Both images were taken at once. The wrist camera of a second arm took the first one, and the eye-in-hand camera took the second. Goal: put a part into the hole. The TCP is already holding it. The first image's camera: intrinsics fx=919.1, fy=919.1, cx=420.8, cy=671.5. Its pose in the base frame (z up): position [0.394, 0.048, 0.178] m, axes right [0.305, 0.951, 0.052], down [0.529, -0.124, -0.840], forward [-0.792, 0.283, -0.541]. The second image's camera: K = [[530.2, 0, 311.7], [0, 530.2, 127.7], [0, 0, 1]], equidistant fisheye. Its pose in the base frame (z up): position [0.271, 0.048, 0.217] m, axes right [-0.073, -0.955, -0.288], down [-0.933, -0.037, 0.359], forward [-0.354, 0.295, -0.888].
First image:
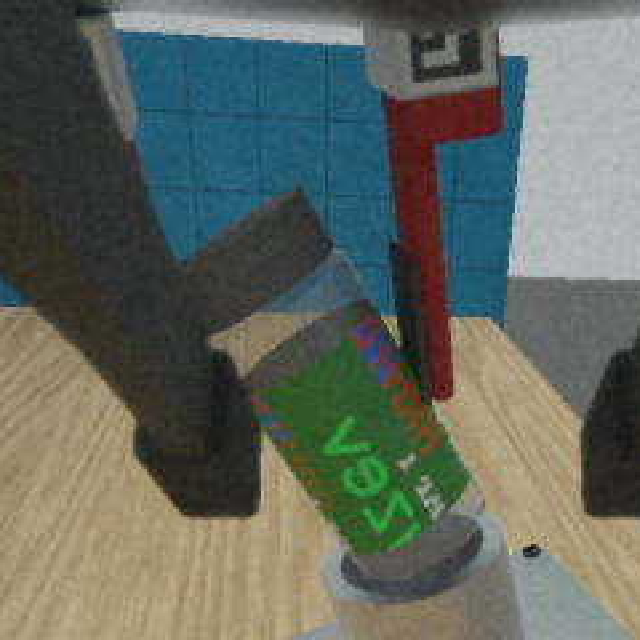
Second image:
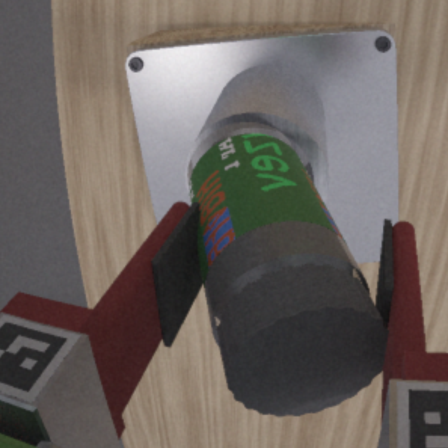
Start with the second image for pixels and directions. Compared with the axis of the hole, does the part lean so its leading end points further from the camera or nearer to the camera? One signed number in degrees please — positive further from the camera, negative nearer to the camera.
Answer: -1

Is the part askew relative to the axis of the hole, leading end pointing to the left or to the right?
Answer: Left

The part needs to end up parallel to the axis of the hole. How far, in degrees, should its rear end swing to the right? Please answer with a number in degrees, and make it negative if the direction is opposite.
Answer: -16

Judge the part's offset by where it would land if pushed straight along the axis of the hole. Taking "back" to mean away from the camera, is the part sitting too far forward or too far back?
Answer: too far forward

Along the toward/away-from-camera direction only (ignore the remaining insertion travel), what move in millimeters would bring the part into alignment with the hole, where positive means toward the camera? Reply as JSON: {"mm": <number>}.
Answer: {"mm": -5.2}
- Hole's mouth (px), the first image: (411, 550)
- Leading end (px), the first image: (425, 538)
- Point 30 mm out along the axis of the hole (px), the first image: (379, 438)
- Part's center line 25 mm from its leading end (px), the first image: (370, 452)
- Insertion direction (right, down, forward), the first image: [0.23, 0.77, 0.60]
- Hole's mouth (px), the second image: (256, 181)
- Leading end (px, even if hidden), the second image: (242, 170)
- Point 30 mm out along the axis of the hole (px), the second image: (246, 231)
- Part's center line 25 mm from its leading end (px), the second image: (258, 216)
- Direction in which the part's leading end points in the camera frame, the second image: [-0.27, -0.42, 0.87]
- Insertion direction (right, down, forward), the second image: [0.00, -0.35, 0.94]
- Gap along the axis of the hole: 5.3 mm
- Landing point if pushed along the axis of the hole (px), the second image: (244, 163)
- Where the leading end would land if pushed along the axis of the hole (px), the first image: (430, 557)

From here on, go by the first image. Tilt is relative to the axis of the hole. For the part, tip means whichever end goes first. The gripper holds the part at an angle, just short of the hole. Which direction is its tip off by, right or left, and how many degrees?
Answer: Right, 16 degrees
